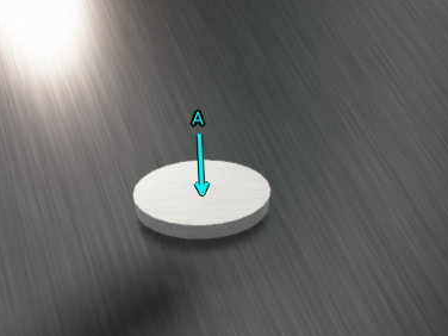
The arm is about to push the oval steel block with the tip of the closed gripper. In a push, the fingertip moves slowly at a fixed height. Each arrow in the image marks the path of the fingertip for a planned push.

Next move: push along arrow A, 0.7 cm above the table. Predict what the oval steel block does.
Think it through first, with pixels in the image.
The push goes from (199, 134) to (202, 193).
In the image, it goes mostly down.
The center of mass is at (202, 199).
The push's line passes through the center of mass.
Pushing down, through the center of mass, slides it with almost no turn.
Answer: It slides along with almost no turn.
